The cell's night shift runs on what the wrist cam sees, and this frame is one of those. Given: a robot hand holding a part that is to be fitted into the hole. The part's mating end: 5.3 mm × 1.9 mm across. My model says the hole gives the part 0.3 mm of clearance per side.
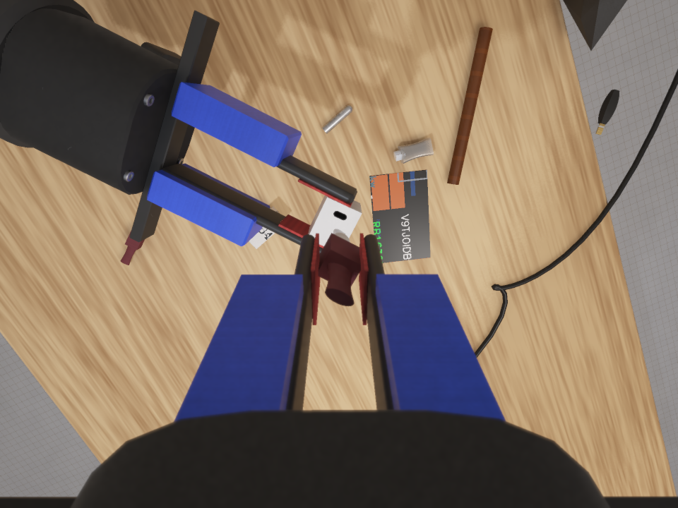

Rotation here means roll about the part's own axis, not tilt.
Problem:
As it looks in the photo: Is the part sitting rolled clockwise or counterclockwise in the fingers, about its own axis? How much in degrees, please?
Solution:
Clockwise, 28°
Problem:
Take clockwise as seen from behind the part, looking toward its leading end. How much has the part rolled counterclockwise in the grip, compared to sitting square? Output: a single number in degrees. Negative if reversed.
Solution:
-28
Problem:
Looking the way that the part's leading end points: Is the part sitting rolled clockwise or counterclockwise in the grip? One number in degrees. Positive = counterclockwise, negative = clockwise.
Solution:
-28
